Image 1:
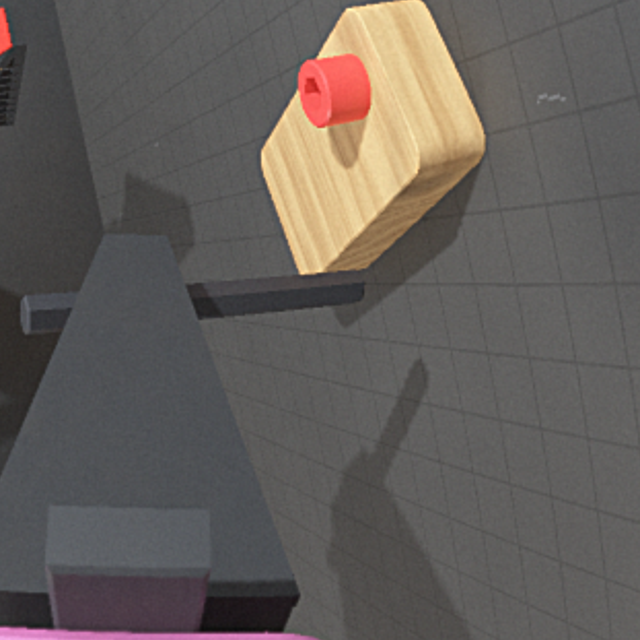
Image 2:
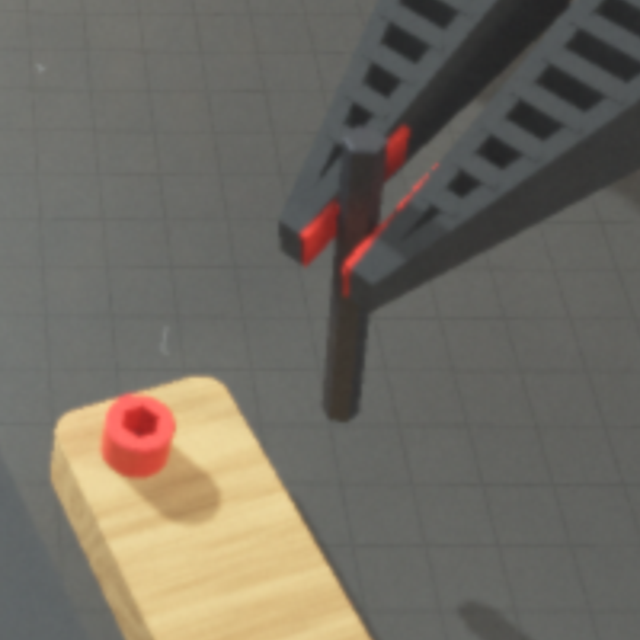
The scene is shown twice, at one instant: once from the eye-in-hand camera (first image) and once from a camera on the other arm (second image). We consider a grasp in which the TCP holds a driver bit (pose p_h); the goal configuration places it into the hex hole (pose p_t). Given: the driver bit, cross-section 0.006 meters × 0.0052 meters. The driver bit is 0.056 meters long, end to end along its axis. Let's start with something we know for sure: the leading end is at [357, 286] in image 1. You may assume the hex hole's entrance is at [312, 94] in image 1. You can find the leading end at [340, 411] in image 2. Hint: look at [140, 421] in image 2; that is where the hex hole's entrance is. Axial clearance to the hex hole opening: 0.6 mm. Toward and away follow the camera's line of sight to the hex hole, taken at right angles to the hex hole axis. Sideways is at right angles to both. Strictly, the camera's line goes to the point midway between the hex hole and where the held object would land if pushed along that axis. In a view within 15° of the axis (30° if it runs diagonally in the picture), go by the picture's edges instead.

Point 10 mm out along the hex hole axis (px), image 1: [259, 105]
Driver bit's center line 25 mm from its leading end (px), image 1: [221, 299]
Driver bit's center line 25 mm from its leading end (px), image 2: [350, 302]
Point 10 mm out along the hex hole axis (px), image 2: [148, 385]
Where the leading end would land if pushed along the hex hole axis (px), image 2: [339, 413]
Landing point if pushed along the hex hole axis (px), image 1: [360, 285]

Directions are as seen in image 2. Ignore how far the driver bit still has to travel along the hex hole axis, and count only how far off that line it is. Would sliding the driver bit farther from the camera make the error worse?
Yes

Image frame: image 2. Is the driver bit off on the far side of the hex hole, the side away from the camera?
Yes

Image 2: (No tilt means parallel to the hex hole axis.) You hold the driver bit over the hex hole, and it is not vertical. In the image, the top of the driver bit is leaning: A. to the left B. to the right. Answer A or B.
A

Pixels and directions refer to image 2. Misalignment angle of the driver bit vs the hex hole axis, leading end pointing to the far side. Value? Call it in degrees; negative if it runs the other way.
-2

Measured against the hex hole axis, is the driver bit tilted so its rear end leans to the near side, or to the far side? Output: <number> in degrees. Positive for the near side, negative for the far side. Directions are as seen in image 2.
-2
